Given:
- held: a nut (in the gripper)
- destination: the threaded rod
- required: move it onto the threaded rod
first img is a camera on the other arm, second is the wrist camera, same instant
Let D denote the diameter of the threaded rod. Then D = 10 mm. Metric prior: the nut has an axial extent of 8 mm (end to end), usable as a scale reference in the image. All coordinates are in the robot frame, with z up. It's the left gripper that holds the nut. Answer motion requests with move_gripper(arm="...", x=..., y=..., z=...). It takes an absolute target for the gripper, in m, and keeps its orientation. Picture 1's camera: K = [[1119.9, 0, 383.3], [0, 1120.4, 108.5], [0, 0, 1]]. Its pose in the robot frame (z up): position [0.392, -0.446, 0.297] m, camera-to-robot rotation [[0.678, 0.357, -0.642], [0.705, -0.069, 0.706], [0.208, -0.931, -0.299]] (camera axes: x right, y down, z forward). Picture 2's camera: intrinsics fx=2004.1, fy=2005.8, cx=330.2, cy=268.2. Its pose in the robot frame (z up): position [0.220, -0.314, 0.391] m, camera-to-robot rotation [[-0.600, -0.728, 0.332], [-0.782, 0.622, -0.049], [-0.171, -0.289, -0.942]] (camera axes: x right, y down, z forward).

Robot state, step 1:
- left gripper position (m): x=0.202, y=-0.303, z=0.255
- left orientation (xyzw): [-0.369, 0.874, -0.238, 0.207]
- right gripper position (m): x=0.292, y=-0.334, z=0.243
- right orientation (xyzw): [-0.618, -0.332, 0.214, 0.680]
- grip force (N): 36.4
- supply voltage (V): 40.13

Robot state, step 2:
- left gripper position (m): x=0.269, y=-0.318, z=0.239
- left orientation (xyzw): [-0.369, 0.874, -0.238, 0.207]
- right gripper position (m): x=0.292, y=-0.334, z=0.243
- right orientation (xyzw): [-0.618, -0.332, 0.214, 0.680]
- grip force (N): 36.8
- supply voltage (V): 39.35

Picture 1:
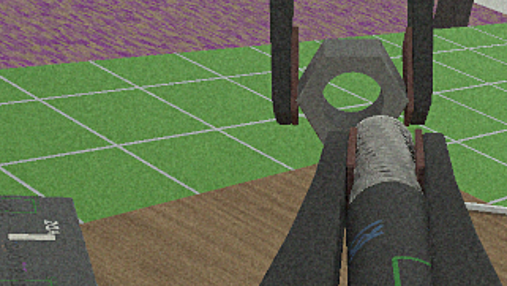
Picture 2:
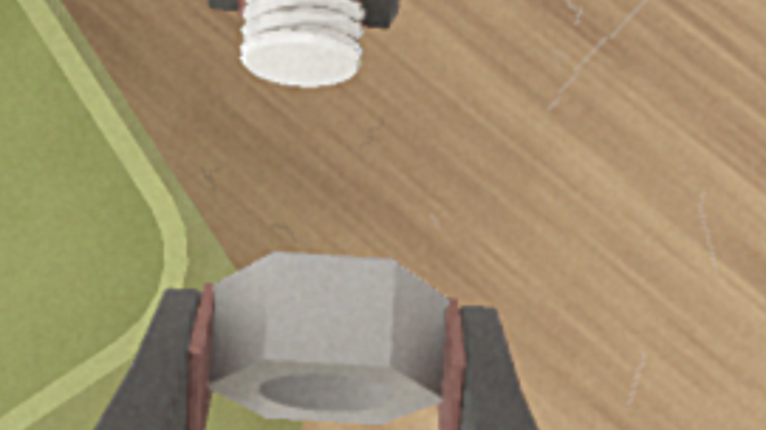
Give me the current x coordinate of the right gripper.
0.292
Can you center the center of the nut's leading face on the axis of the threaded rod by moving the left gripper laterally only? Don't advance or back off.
move_gripper(arm="left", x=0.271, y=-0.315, z=0.239)
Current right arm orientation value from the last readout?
[-0.618, -0.332, 0.214, 0.680]
